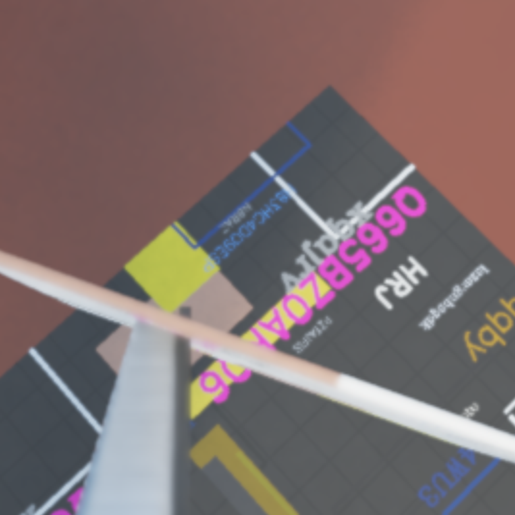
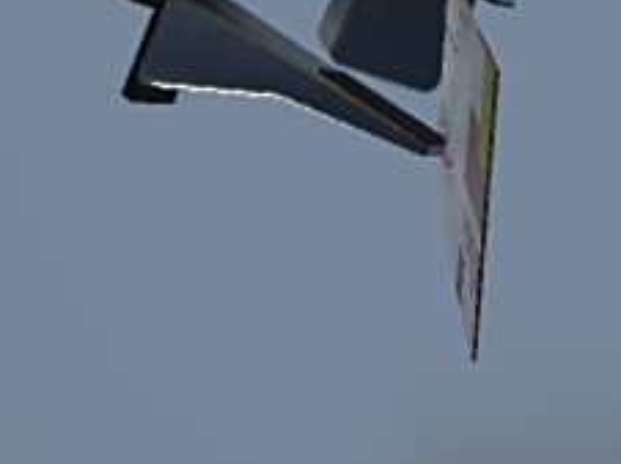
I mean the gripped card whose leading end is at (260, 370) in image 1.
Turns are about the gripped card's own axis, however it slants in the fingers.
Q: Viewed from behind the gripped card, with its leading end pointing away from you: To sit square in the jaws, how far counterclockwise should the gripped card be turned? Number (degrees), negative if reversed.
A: 19.1
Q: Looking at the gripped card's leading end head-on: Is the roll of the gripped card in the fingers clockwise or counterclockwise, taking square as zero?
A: counterclockwise
